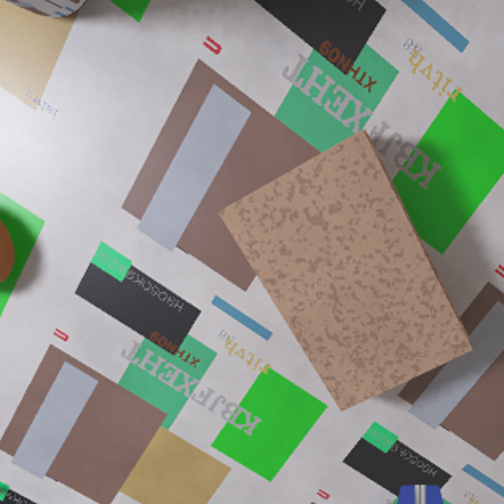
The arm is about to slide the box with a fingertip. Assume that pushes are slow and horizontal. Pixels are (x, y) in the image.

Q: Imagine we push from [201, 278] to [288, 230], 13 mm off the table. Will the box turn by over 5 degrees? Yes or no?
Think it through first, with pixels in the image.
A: In the image, it goes mostly right.
The center of mass is at [354, 279].
The push's line passes above the center of mass.
Pushing right, above the center of mass, turns it clockwise.
Answer: Yes
